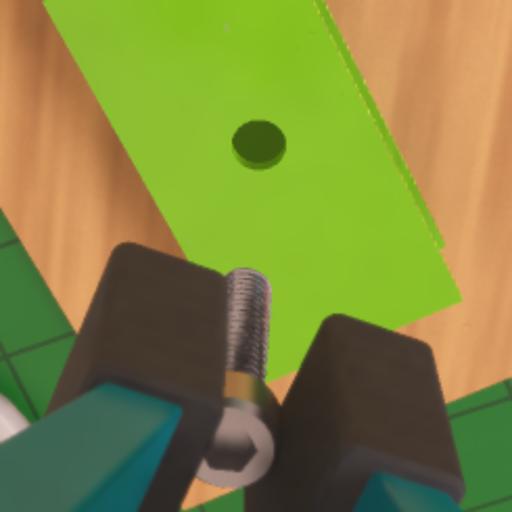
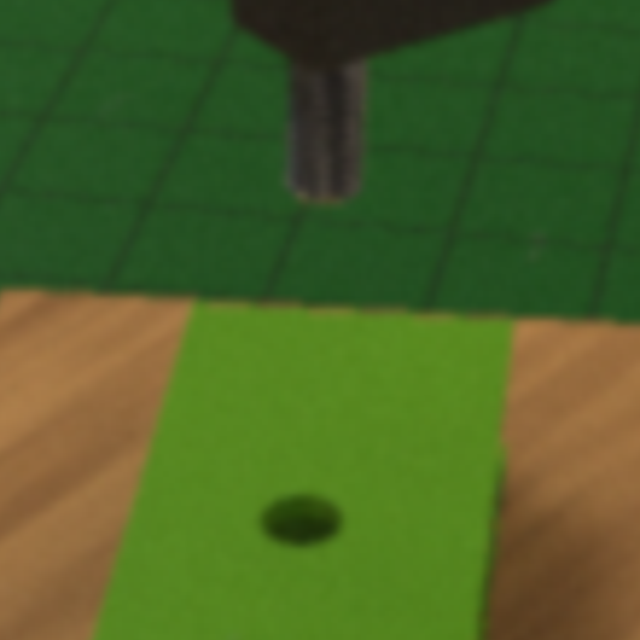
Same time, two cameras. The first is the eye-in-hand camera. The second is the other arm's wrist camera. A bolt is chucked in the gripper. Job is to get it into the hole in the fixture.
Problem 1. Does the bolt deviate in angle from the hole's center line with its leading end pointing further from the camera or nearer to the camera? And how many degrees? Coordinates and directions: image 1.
1° further
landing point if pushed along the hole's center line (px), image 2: (330, 515)
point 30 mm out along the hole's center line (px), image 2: (292, 204)
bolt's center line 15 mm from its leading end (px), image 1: (234, 379)

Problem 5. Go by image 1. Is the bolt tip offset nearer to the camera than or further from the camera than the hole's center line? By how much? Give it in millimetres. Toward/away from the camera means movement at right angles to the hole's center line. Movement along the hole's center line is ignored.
2.0 mm further

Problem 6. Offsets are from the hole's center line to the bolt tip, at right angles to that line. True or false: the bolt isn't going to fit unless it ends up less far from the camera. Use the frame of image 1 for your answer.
True
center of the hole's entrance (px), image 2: (301, 520)
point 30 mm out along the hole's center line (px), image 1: (260, 268)
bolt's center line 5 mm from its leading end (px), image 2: (325, 125)
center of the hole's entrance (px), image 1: (258, 145)
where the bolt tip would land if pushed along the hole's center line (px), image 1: (246, 158)
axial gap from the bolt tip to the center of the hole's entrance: 31.2 mm

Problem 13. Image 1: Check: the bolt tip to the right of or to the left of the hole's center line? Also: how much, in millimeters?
1.7 mm left

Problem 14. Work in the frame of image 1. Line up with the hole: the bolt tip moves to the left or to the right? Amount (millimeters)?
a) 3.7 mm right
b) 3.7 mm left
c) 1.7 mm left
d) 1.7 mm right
d
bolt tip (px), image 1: (244, 290)
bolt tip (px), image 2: (324, 185)

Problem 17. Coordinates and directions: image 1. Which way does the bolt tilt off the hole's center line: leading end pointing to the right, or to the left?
right

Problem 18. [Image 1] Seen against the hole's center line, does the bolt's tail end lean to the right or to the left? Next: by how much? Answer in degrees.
3° left
